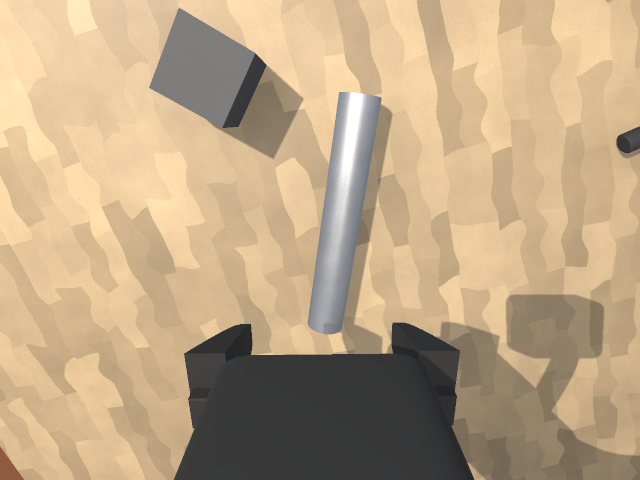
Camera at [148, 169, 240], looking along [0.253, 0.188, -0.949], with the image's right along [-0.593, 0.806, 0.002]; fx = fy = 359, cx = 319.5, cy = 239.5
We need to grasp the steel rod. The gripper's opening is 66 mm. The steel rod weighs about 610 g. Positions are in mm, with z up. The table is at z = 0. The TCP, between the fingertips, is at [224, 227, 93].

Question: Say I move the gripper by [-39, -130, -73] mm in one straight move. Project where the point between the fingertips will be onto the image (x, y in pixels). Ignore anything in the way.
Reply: [178, 95]

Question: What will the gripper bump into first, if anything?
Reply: The cube

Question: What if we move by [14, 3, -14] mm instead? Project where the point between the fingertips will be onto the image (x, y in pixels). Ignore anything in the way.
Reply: [310, 339]

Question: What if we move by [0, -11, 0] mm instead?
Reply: [303, 321]
